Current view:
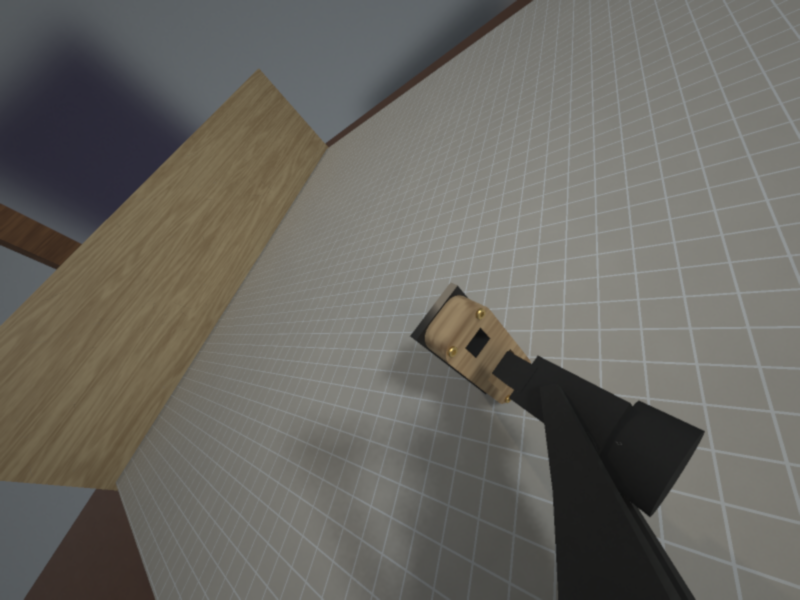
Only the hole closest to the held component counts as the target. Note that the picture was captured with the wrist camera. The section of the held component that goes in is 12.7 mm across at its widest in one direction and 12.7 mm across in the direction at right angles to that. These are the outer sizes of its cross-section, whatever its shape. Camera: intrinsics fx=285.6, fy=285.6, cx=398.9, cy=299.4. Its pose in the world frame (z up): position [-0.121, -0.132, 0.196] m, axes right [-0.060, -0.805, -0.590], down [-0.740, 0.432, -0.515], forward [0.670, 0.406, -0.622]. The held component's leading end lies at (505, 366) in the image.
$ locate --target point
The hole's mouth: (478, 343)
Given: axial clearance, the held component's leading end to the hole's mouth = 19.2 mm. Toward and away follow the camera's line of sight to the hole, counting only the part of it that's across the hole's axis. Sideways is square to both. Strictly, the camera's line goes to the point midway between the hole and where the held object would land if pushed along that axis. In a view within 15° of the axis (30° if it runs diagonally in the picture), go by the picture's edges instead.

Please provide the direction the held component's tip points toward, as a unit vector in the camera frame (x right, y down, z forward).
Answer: [-0.47, -0.29, 0.83]

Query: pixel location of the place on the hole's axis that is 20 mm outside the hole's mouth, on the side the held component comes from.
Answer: (510, 362)

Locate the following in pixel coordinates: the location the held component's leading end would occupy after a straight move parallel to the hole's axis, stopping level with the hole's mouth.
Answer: (474, 347)

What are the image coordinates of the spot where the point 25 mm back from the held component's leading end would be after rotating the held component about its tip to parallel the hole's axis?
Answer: (557, 399)

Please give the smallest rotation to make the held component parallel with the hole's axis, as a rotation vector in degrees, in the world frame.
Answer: [3, -4, 0]

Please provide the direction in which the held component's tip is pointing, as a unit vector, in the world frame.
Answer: [0.80, 0.59, -0.09]

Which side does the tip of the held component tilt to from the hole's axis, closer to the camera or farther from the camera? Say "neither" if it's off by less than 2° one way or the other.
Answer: Farther

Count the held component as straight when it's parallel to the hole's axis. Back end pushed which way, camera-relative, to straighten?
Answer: Away from the camera.

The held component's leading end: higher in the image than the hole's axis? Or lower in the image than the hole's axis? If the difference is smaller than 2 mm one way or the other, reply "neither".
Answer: Lower

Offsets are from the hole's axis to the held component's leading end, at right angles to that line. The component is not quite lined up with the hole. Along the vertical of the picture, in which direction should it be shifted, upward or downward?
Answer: Upward

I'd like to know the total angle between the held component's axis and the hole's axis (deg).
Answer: 5
